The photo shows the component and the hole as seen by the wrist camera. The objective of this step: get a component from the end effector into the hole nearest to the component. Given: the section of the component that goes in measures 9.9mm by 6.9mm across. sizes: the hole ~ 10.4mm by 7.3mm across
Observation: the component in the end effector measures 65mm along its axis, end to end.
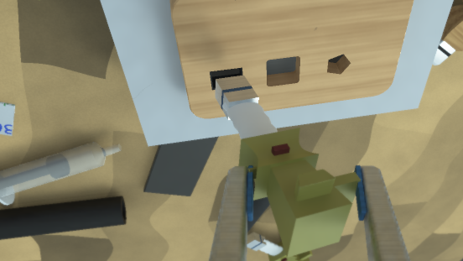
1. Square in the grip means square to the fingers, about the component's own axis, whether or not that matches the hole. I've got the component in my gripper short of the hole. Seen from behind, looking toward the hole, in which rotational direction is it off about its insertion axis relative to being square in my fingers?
Clockwise
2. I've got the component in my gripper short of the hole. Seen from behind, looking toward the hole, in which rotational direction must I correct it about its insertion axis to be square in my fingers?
Counter-clockwise
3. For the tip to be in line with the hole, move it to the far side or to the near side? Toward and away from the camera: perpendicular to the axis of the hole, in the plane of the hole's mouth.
Far side
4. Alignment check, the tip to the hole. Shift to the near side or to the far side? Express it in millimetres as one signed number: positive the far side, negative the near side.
4.9
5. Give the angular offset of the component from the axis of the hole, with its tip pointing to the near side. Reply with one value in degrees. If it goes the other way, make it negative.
-3.4
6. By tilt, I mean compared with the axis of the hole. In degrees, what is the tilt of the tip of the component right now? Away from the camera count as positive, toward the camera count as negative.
+3.4°
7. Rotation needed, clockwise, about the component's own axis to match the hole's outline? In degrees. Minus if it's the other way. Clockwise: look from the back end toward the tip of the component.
-9.0
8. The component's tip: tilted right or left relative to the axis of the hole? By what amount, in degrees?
13.4° left
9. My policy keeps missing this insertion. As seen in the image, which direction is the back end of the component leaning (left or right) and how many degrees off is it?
Right, 13.4 degrees
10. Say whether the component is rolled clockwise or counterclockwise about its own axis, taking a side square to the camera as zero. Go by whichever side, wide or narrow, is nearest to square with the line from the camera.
Clockwise
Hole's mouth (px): [226, 79]
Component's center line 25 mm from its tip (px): [257, 132]
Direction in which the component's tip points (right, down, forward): [-0.41, -0.69, 0.60]
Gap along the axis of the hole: 9.0 mm
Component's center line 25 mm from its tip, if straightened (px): [239, 140]
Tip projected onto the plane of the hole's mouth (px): [225, 68]
